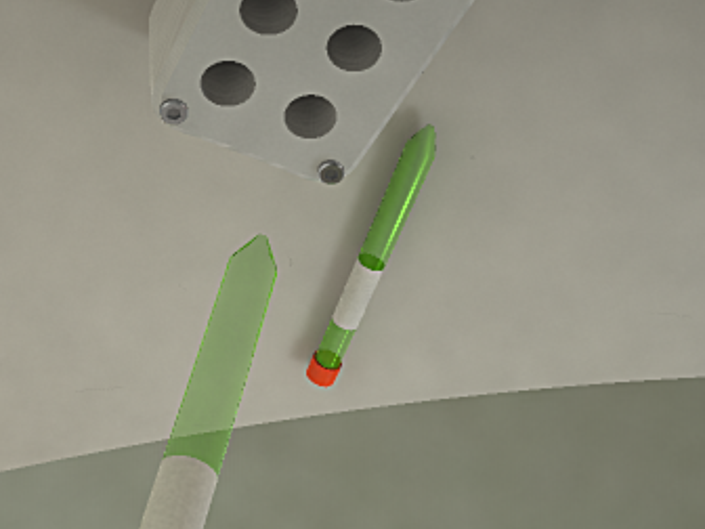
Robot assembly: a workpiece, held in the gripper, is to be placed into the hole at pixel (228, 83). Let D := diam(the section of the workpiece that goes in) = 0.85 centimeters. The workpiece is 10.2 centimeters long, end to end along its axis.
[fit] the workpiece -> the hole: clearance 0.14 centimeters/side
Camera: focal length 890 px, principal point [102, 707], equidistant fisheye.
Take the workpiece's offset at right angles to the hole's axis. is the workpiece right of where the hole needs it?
yes
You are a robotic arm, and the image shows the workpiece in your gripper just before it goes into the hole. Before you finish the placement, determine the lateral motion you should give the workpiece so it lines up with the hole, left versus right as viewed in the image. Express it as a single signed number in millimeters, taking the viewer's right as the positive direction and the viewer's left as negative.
-1 mm
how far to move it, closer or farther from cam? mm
closer, 9 mm
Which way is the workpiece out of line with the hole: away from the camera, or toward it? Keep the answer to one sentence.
It is out of line away from the camera.
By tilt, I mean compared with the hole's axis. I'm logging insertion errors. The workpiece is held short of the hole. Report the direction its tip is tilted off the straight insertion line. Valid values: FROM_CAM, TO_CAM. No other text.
TO_CAM
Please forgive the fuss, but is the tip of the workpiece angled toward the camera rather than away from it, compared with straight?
Yes
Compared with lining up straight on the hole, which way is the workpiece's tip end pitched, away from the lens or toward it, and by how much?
Toward the lens, 5°
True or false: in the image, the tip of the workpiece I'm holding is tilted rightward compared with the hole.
True
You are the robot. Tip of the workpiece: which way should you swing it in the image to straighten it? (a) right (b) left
b
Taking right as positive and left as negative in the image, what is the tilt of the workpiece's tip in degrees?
17°
